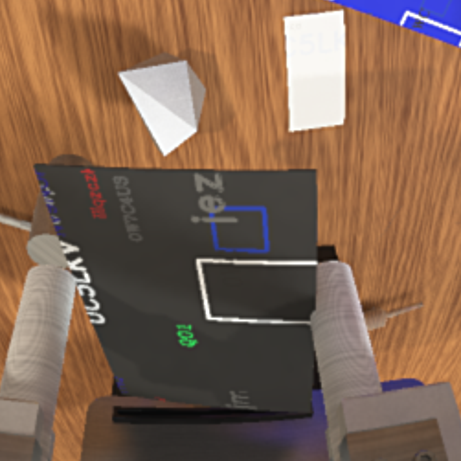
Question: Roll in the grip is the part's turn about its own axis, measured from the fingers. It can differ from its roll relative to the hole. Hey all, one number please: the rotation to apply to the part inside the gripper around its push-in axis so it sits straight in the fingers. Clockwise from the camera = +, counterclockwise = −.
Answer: -13°
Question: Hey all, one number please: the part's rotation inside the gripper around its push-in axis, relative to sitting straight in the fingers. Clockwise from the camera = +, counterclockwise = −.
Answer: 13°
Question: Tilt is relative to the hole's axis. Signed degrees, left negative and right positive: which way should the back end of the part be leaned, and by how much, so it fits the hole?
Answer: +7°
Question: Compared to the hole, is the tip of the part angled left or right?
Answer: Right.
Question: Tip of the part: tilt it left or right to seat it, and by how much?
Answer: Left by 7°
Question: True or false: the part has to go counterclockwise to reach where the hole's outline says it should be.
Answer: True.
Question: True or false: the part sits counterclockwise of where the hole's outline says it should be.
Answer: False.
